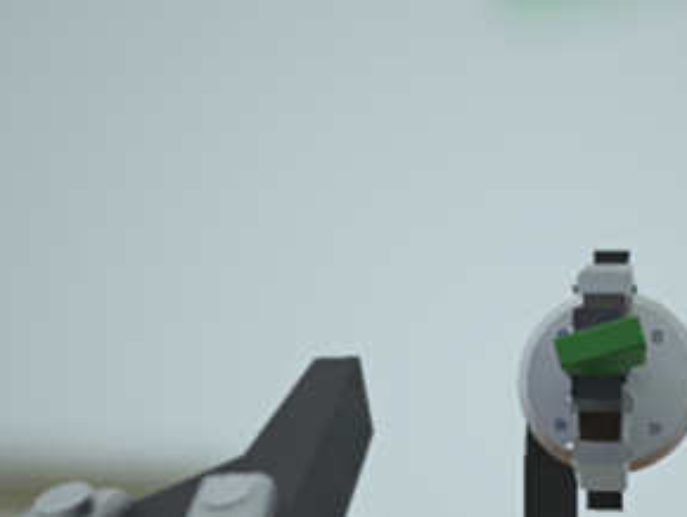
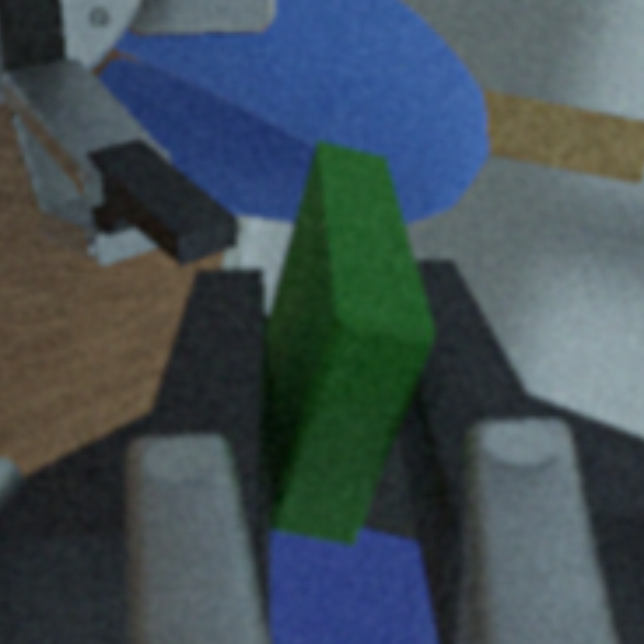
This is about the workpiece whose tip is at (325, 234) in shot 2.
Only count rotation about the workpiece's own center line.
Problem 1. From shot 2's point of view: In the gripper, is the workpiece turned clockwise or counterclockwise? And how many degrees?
clockwise, 17°
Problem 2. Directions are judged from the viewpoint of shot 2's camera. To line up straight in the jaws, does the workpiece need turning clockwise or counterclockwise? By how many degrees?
counterclockwise, 17°
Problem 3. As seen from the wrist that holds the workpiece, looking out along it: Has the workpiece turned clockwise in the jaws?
yes
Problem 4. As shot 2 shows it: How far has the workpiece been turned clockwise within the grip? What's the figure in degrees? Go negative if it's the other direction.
17
